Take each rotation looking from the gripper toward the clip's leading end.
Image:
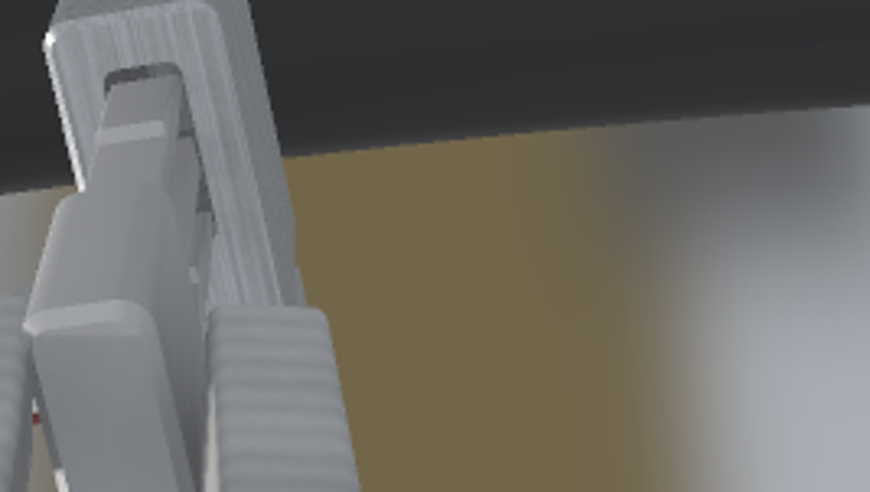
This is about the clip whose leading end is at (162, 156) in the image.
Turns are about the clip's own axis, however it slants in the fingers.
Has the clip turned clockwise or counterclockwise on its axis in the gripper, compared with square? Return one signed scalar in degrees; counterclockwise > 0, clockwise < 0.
14
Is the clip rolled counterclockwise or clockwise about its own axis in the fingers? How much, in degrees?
14 deg counterclockwise
